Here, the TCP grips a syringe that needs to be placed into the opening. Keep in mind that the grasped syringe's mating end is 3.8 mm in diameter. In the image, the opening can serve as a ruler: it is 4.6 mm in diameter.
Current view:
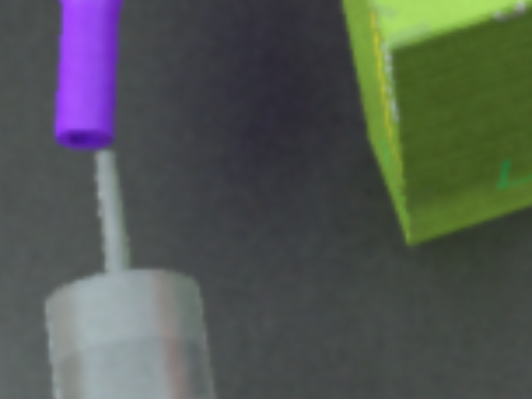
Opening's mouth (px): [84, 139]
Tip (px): [104, 154]
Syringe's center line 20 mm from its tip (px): [119, 277]
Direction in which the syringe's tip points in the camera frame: [-0.14, -0.96, 0.25]
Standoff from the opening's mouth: 2.2 mm
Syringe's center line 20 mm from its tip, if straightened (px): [100, 283]
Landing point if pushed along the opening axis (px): [105, 140]
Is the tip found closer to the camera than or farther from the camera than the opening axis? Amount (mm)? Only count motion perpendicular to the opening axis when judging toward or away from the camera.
0.3 mm farther
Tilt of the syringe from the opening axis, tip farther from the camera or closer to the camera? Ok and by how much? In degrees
7 degrees farther
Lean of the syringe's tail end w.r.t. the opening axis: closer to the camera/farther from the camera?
Closer
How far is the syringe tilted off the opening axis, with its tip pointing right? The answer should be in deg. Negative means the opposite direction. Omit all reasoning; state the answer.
-8
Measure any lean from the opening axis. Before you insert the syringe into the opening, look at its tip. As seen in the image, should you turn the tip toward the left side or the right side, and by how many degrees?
The right side, 8 degrees
